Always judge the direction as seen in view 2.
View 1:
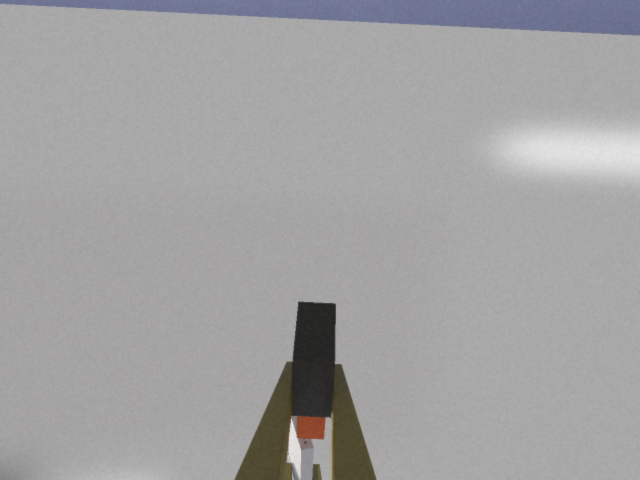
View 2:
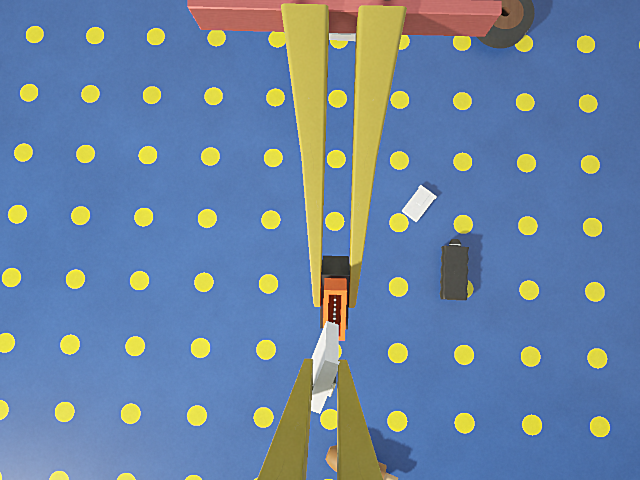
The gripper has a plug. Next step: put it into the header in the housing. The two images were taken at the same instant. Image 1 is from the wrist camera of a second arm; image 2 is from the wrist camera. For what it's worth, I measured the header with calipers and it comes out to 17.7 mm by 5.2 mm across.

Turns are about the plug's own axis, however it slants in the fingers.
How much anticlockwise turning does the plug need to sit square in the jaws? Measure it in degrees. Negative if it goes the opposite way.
18
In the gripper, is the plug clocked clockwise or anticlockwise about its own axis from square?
clockwise
